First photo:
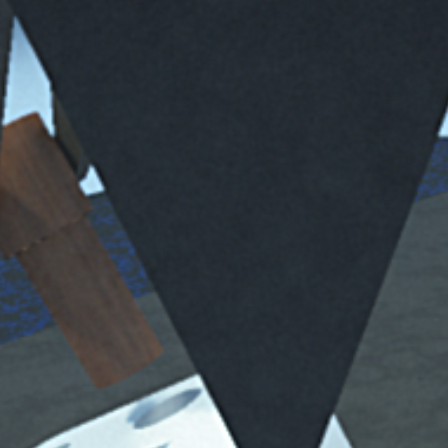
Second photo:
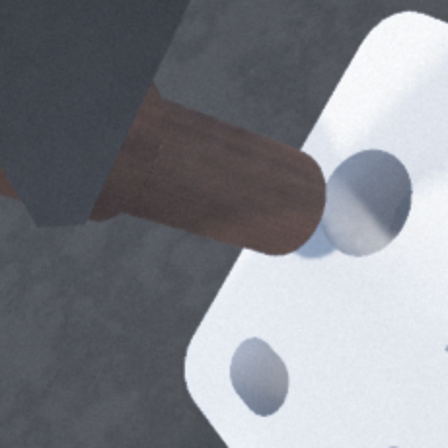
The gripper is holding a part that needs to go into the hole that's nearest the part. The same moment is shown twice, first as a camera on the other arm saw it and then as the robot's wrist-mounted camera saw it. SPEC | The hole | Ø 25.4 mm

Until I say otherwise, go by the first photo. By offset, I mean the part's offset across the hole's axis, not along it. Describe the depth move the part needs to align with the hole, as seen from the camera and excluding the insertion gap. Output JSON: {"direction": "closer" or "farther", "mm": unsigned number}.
{"direction": "closer", "mm": 9}
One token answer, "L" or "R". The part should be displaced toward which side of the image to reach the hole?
R
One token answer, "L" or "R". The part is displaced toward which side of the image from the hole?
L
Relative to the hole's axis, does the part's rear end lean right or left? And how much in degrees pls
1° left
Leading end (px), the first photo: [129, 368]
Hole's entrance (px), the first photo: [167, 408]
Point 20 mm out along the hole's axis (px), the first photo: [136, 354]
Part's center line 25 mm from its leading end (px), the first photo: [89, 300]
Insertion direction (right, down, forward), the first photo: [0.46, 0.84, 0.30]
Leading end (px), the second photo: [282, 202]
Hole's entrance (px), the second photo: [363, 202]
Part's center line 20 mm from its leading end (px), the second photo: [217, 180]
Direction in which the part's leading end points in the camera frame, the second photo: [0.84, 0.27, 0.47]
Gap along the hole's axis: 16 mm
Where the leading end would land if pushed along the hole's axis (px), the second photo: [328, 218]
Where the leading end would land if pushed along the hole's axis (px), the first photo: [153, 409]
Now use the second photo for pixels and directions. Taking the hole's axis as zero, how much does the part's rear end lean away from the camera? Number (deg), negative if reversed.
0
